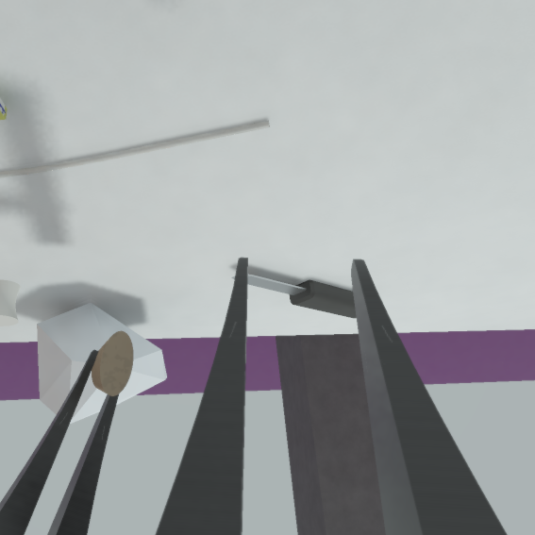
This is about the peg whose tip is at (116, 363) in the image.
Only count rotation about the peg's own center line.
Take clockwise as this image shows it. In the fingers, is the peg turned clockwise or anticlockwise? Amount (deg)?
14° anticlockwise
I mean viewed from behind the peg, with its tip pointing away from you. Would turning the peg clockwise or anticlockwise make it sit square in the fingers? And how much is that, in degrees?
14° anticlockwise
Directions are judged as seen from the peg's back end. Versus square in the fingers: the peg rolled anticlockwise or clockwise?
clockwise
